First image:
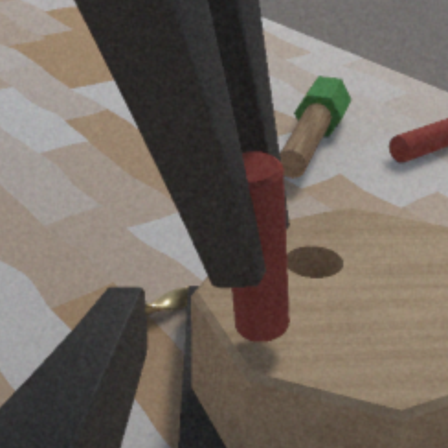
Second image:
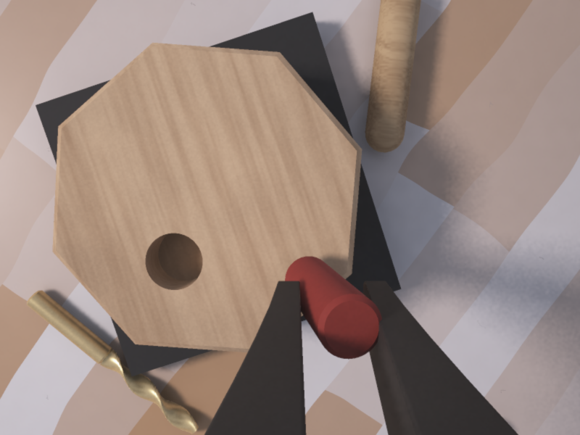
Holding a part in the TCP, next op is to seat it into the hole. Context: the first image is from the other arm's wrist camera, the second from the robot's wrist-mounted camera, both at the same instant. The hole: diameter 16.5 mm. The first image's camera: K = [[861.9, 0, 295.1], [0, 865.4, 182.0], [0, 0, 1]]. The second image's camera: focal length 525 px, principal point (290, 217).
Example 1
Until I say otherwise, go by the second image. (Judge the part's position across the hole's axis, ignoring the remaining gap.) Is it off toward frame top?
No
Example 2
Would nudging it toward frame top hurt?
No
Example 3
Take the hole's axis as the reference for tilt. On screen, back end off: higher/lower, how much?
Lower, 2°
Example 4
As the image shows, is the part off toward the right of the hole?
Yes
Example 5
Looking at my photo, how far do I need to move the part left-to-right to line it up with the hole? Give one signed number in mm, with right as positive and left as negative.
-38 mm
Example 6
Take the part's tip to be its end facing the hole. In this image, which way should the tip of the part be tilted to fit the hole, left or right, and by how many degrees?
Right, 9 degrees
